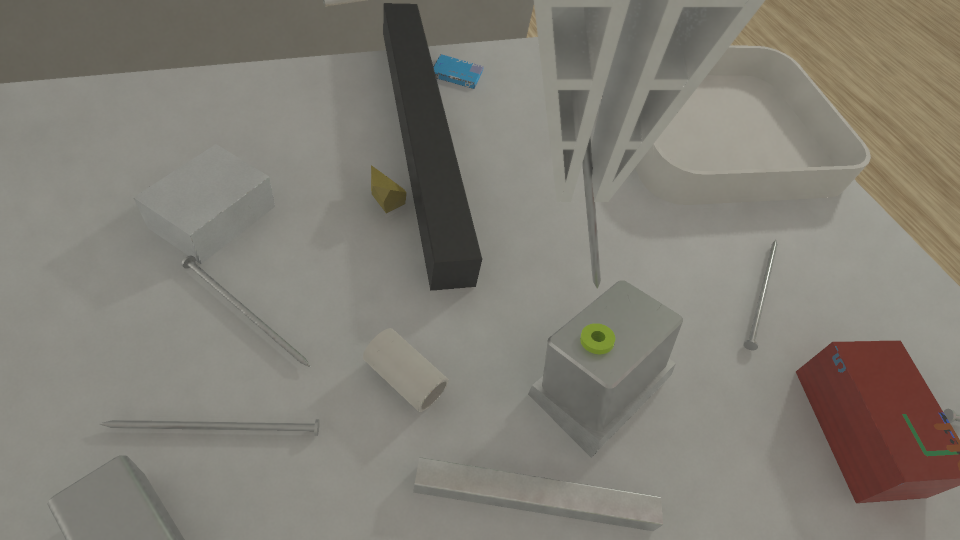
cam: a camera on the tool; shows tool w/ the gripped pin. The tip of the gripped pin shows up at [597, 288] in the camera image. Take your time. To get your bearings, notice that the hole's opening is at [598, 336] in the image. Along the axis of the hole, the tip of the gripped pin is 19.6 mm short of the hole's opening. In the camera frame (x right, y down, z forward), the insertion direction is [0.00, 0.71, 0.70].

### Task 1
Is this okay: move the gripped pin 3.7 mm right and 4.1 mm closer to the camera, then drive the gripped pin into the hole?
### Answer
No. Swing the gripped pin's tail end 10° right and 6° farther from the camera, pivoting on its leading end. Then make that move, and guide it straight in.

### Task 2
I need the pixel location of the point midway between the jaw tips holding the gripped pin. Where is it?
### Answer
[580, 177]

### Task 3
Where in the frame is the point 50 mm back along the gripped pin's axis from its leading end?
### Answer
[588, 173]

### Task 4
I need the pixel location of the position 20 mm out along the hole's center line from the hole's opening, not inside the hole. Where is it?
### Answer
[606, 298]

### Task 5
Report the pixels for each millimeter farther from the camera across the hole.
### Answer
2.1

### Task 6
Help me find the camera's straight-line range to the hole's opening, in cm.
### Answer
21.5 cm

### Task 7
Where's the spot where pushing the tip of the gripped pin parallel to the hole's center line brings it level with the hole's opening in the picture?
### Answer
[589, 325]
